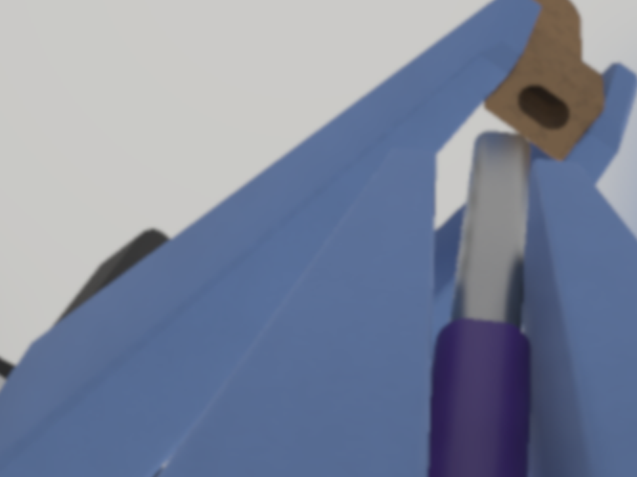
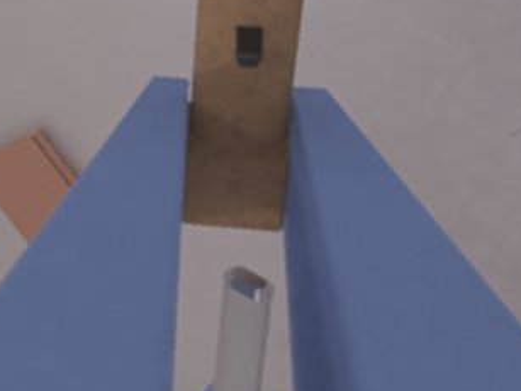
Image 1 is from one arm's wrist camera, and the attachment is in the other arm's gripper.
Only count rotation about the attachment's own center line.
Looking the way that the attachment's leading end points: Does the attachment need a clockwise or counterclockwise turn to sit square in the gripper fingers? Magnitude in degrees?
0°
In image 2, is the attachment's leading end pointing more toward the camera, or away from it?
away
